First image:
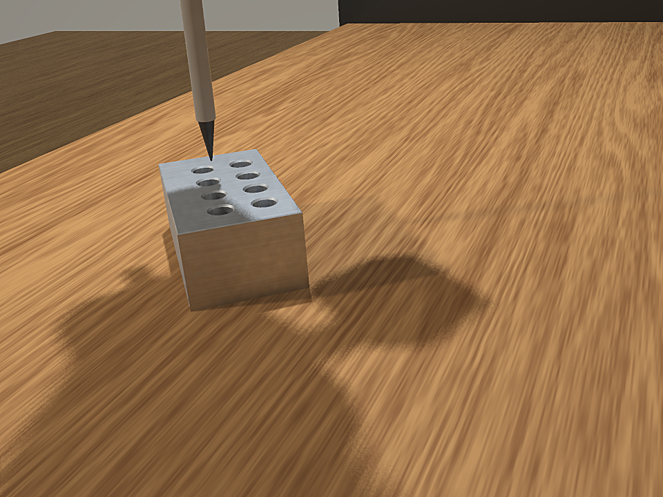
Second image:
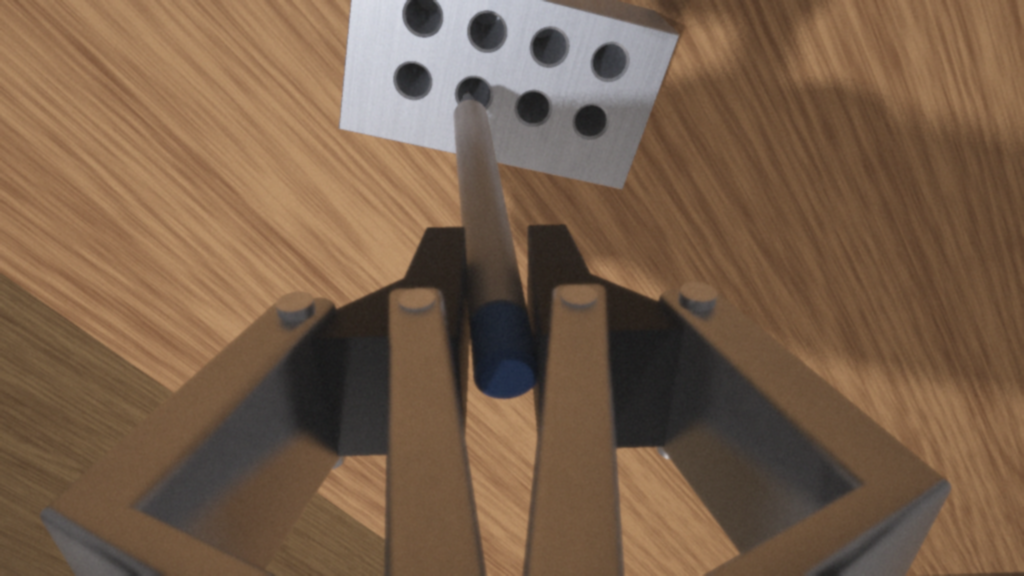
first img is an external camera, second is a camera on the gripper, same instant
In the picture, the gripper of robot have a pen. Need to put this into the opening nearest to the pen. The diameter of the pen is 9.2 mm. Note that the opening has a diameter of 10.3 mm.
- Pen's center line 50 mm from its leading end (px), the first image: (197, 54)
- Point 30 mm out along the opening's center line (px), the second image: (472, 129)
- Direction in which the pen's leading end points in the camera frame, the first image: [0.04, 0.87, 0.49]
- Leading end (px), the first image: (211, 160)
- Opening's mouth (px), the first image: (208, 181)
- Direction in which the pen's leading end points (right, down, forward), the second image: [-0.10, -0.57, 0.82]

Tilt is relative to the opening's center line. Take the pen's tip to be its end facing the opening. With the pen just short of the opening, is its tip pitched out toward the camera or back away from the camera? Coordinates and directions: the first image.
Back away from the camera

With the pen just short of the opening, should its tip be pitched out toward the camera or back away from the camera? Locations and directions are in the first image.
Out toward the camera
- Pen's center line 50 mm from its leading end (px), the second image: (476, 161)
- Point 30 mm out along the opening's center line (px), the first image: (199, 119)
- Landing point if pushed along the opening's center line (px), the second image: (467, 83)
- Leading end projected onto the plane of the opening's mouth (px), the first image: (214, 178)
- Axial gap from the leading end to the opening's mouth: 9.1 mm
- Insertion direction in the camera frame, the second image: [-0.03, -0.56, 0.83]

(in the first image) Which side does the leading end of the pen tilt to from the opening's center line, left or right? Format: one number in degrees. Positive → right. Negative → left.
-1

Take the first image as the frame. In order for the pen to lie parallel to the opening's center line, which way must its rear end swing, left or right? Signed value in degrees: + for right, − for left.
-1

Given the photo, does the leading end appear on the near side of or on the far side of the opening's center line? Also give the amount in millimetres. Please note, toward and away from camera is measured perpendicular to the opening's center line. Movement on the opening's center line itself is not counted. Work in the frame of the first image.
Far side, 2.9 mm

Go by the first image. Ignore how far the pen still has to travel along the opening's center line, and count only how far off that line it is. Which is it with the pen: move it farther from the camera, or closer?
Move it closer to the camera, 2.9 mm.
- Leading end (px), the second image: (466, 92)
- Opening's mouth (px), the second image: (474, 95)
